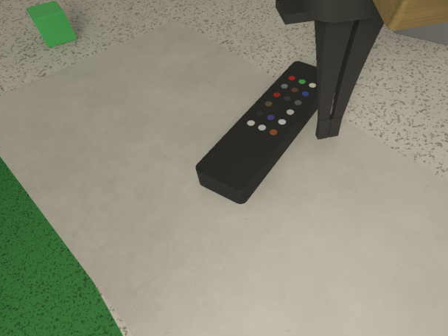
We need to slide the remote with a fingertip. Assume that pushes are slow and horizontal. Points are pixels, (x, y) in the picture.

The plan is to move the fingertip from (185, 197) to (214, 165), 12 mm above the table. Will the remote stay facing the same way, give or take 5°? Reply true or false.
true
